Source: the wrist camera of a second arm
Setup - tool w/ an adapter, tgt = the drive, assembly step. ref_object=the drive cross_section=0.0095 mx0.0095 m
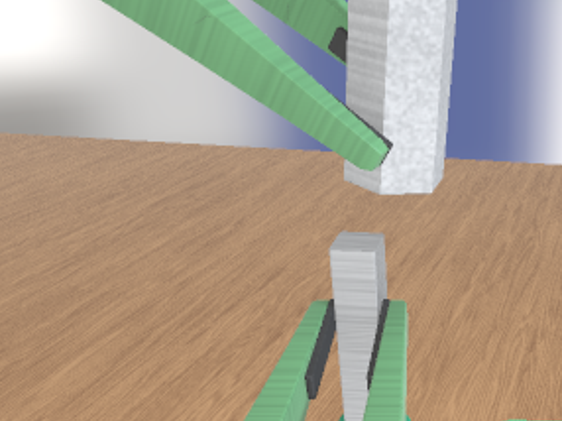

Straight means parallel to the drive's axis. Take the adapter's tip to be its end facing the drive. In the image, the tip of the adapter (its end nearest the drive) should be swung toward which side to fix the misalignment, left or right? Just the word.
right
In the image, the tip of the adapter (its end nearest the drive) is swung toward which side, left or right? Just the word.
left
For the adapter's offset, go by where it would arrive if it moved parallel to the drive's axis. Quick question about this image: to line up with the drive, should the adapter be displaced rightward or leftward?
It should be displaced leftward.
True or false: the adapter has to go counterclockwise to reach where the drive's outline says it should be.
True.
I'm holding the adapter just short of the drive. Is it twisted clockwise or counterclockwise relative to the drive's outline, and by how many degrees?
Clockwise, 33.6 degrees.
